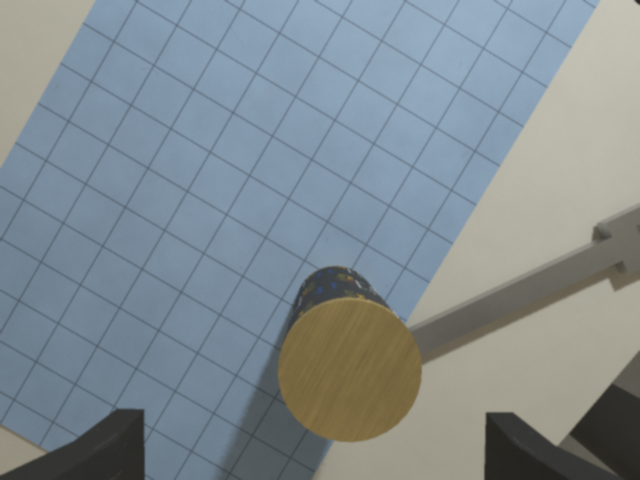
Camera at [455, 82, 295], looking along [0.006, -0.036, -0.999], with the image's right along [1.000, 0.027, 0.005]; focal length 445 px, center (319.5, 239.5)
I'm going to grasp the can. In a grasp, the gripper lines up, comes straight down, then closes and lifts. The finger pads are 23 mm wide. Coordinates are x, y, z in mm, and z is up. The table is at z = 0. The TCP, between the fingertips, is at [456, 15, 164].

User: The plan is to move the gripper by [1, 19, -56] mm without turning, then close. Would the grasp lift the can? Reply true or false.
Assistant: true
